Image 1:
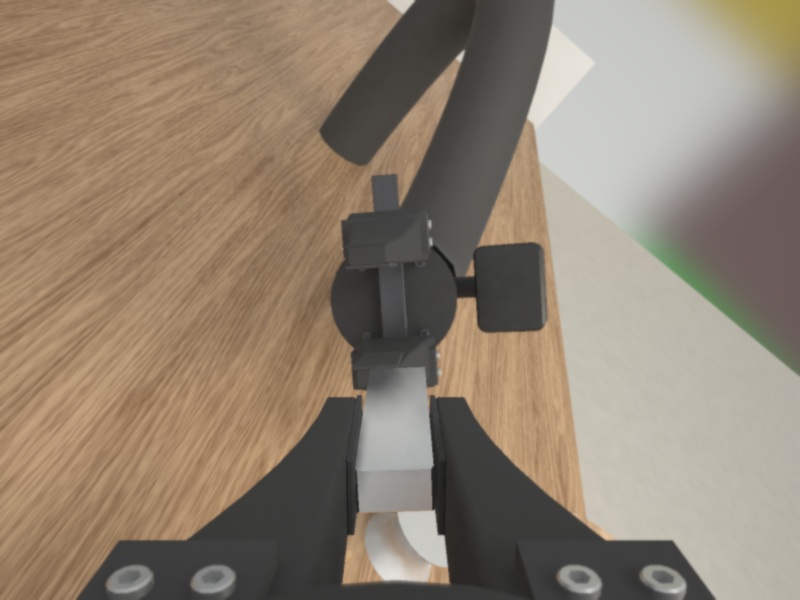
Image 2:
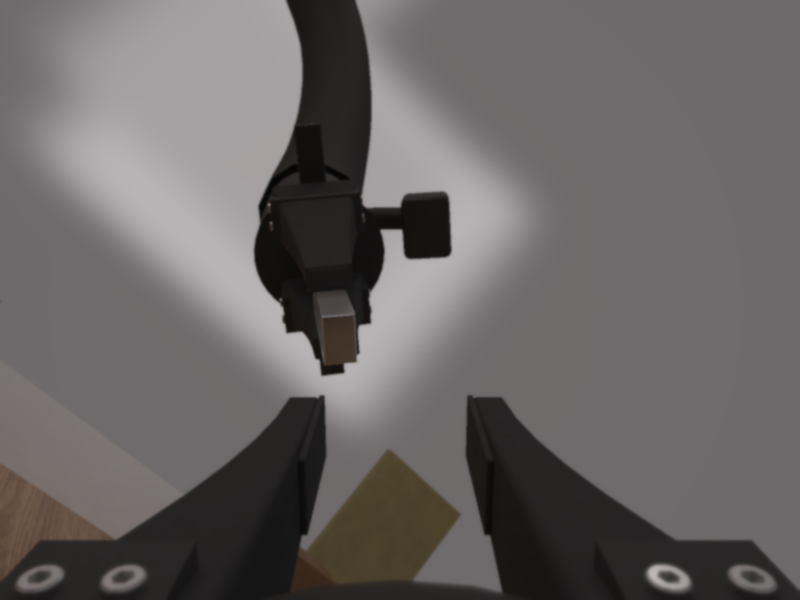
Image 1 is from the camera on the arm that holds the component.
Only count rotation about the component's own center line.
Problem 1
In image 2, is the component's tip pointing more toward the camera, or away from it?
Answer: toward
